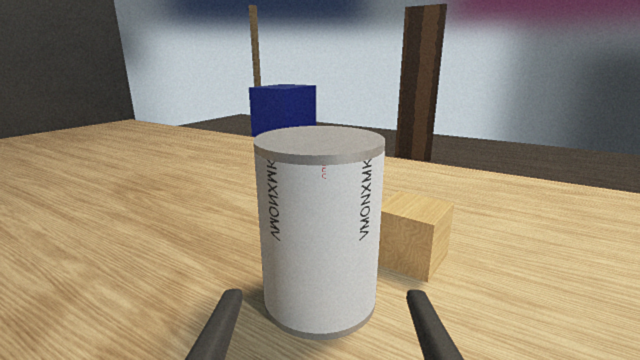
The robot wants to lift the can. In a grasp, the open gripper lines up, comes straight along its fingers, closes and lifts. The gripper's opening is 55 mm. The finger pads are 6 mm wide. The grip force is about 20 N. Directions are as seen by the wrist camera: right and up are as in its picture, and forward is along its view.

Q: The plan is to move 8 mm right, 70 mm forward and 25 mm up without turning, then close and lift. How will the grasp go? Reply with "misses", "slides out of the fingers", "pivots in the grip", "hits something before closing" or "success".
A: hits something before closing
